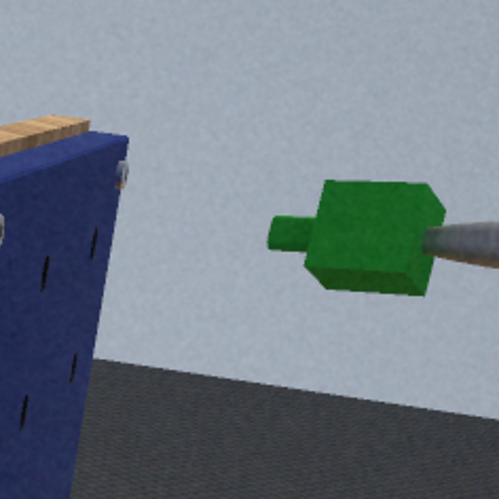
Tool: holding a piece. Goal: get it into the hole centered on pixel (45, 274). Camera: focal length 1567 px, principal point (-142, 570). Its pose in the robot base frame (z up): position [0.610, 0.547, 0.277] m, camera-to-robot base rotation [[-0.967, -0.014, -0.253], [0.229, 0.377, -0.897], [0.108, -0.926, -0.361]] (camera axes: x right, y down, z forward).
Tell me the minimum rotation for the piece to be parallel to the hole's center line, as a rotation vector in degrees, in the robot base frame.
[-4, -7, 19]

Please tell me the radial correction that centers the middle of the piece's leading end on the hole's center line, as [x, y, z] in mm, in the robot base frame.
[-0.7, -1.0, -10.1]

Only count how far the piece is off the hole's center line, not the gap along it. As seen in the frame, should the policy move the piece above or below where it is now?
Below

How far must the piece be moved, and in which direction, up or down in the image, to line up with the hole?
10 mm down

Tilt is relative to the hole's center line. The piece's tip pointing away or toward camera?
away

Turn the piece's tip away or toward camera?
toward

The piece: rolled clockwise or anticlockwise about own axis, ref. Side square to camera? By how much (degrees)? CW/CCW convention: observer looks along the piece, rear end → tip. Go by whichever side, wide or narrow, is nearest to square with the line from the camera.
20 degrees clockwise

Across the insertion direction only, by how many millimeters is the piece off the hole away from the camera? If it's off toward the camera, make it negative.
-3 mm

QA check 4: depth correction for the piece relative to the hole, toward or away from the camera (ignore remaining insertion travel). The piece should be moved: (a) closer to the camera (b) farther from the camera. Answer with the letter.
b

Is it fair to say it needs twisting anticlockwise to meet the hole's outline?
Yes

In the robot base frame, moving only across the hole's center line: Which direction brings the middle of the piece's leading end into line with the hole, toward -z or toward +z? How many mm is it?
10 mm -z

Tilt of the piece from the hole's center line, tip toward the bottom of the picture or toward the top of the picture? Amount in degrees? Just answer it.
5 degrees down
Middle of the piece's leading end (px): (272, 232)
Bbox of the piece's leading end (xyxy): [266, 215, 278, 250]
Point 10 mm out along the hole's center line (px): (118, 286)
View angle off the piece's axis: 66 degrees
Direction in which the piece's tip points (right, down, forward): [-0.79, -0.18, 0.59]
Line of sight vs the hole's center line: 78 degrees
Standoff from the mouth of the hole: 28 mm
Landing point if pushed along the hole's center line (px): (54, 198)
